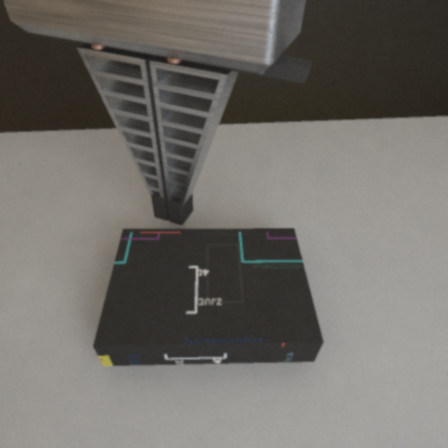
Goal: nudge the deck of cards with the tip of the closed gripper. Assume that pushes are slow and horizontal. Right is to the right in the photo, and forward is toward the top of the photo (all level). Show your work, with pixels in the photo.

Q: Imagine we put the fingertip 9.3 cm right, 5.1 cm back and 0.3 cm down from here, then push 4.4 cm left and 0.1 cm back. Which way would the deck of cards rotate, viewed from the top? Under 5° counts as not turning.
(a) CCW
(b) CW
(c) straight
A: Center of mass: (209, 289)
Path: (344, 286) to (260, 287)
Looking along the push, its line passes 0.1 cm right of the center of mass.
That leaves almost no lever to turn it.
Answer: c
